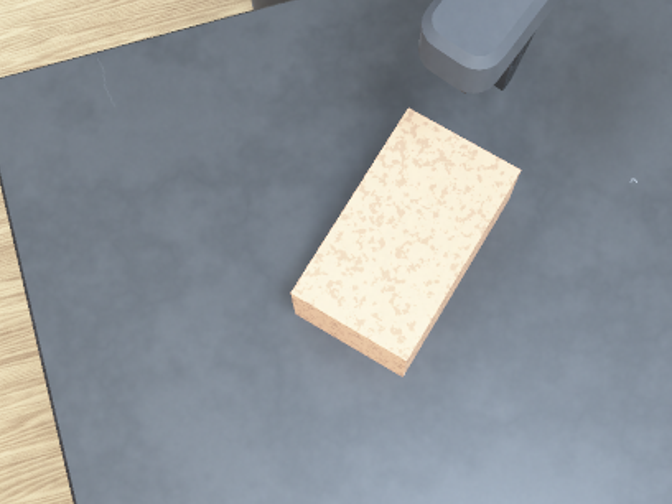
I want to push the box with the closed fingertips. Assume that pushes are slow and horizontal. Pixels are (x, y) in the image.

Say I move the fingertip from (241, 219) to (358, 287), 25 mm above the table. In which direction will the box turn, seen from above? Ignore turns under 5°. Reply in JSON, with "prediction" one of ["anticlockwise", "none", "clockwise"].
{"prediction": "anticlockwise"}
